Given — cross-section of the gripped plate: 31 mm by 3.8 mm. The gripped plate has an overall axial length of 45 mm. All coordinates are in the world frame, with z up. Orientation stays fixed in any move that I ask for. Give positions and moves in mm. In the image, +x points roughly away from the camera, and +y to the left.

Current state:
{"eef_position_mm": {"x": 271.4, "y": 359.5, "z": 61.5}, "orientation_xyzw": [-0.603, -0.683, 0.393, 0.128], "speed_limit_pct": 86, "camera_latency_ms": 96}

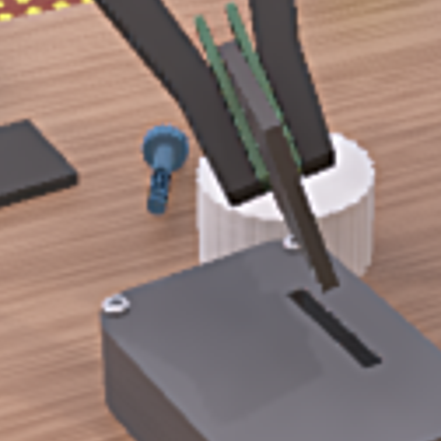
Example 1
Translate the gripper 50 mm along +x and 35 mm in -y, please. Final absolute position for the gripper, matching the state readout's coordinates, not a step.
{"x": 321.4, "y": 324.5, "z": 61.5}

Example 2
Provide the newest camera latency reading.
96 ms
